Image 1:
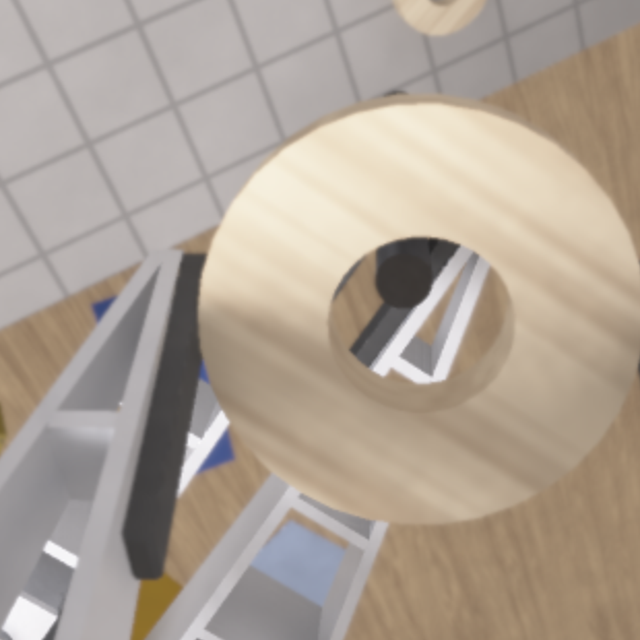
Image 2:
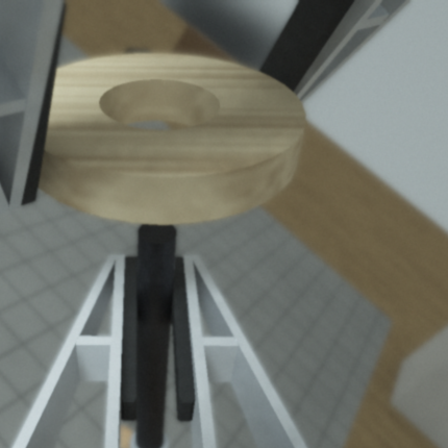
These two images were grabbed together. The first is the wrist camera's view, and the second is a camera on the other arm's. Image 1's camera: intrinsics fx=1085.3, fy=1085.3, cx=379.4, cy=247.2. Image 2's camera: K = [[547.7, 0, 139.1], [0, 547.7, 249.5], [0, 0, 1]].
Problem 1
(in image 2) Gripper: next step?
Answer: It's lined up and straight, so slide it straight on.
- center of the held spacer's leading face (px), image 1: (419, 301)
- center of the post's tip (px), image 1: (403, 281)
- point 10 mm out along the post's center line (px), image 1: (405, 313)
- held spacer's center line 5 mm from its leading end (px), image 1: (420, 320)
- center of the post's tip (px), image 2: (157, 231)
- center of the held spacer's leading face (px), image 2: (157, 146)
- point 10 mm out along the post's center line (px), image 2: (159, 175)
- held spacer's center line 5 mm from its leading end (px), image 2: (159, 113)
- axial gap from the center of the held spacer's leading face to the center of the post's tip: 13 mm
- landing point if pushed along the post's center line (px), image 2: (155, 221)
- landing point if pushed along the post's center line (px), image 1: (416, 260)
